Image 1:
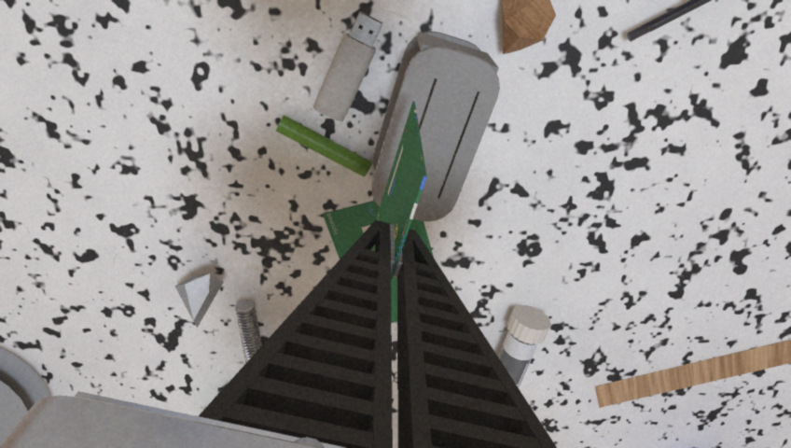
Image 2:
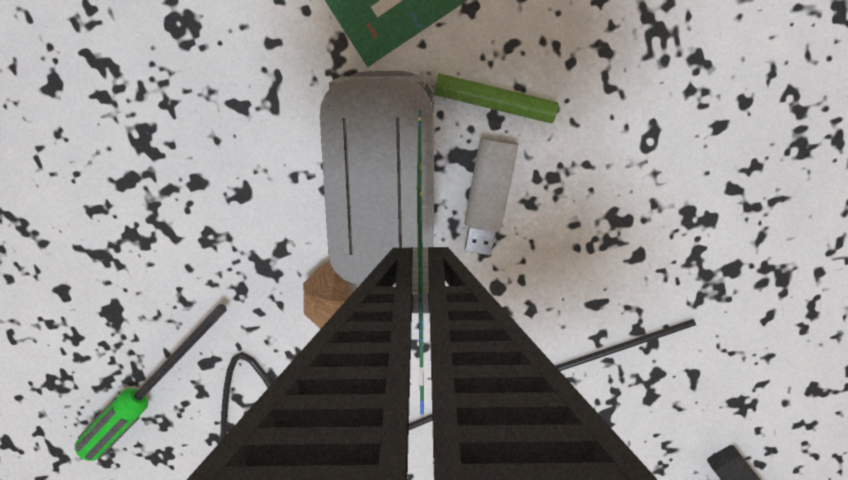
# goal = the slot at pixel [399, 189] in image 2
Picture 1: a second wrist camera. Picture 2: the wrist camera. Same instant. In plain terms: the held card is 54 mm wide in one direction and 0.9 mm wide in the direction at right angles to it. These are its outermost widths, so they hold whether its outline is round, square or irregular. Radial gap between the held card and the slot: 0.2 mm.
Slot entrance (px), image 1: [416, 135]
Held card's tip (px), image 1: [394, 162]
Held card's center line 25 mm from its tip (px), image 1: [394, 184]
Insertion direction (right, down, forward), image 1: [-0.02, -0.48, 0.88]
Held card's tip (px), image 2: [420, 188]
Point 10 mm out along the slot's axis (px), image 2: [397, 195]
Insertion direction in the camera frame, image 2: [0.02, -0.33, 0.94]
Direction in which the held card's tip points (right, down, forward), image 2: [0.00, -0.38, 0.93]
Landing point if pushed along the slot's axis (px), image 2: [422, 173]
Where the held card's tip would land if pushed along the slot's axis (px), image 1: [393, 142]

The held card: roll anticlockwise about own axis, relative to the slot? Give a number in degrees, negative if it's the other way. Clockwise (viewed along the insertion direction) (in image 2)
0

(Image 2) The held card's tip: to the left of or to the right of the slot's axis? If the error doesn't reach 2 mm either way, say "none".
Right

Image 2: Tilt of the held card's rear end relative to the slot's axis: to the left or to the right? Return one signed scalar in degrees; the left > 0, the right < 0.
-2

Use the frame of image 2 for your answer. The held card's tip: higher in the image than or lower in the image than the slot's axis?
Higher

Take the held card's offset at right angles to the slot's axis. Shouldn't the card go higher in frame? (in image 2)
No

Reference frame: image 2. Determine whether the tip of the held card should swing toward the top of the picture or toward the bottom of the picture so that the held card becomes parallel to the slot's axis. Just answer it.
Down

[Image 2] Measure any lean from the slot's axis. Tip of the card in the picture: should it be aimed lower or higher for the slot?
lower

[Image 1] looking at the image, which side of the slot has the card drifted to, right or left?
left

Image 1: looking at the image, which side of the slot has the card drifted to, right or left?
left

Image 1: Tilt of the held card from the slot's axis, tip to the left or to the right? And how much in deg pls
0 deg
